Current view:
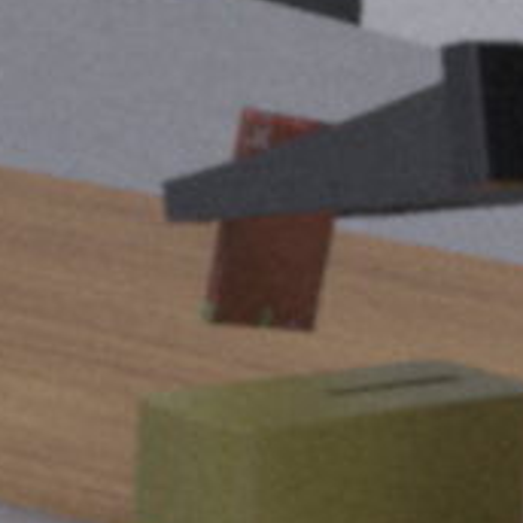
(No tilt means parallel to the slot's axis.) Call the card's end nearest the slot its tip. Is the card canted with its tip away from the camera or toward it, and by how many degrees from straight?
Tip toward the camera, 7°

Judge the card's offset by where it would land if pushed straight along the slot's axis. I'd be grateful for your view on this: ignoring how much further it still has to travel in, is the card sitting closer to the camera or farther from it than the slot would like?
farther

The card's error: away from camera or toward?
Away from the camera.

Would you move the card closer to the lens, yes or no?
Yes

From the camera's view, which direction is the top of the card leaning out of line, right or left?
Right

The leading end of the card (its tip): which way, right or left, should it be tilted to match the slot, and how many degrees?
Right, 7°

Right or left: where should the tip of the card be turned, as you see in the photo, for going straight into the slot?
right

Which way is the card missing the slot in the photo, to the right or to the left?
It's missing it to the left.

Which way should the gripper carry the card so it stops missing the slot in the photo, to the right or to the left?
It should carry it to the right.
